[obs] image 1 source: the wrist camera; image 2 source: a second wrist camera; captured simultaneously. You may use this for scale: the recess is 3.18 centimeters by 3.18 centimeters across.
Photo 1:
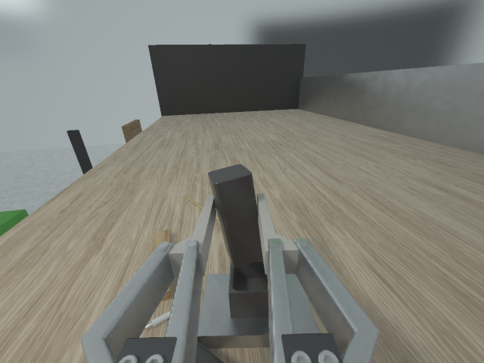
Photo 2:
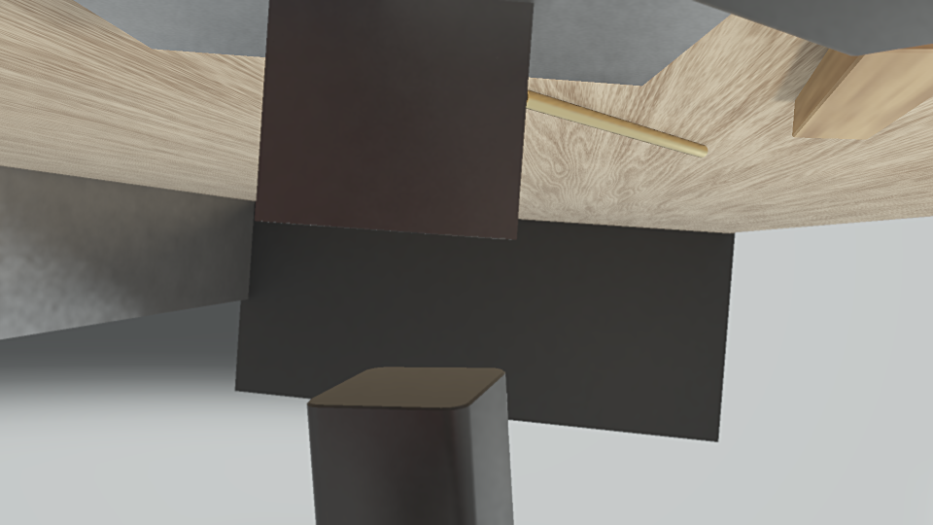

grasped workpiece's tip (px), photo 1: [244, 253]
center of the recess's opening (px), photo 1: [250, 273]
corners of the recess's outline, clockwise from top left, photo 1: [233, 260], [265, 259], [269, 288], [232, 289]
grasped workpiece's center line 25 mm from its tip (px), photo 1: [240, 229]
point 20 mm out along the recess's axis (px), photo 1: [250, 257]
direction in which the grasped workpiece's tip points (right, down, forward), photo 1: [0.16, 0.91, 0.39]
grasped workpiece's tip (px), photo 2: [411, 384]
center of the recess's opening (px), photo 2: [396, 231]
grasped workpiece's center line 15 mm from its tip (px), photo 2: [416, 469]
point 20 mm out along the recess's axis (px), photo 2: [388, 346]
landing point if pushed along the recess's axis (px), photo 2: [421, 233]
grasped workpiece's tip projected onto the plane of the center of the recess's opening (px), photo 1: [245, 274]

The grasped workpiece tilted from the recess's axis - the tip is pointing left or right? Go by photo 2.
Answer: left

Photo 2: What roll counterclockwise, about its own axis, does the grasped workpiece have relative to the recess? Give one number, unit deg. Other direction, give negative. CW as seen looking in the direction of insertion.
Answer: 18

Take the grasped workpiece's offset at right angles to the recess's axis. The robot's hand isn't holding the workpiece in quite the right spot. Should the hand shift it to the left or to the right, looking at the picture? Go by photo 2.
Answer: It should shift it to the left.

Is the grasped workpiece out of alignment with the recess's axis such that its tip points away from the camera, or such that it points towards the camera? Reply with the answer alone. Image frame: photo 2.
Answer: towards

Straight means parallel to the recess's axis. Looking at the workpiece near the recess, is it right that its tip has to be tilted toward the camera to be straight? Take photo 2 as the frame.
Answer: No

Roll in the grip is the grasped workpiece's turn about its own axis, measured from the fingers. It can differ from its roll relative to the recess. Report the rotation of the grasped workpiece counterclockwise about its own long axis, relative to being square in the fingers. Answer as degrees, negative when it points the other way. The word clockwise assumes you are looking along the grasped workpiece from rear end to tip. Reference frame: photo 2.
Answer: 18

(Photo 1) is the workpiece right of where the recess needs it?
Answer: no

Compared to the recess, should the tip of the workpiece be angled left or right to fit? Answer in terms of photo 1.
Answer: Left.

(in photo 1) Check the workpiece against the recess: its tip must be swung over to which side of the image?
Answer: Left
